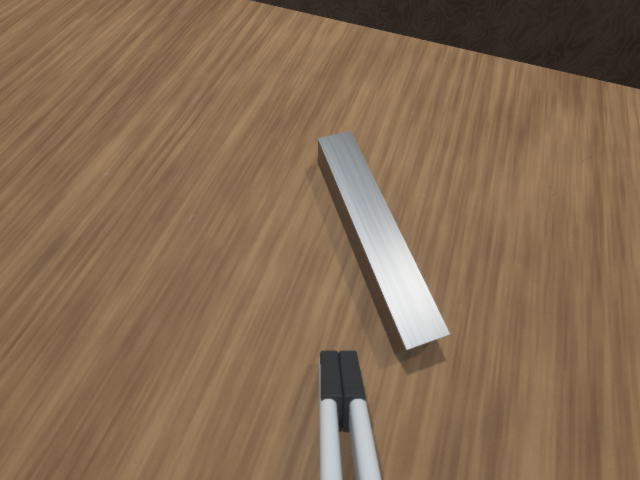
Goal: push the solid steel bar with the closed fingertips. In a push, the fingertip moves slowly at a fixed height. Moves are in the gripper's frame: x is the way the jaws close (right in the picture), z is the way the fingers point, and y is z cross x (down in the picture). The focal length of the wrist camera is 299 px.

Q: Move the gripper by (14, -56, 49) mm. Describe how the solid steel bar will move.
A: It slides along with almost no turn.
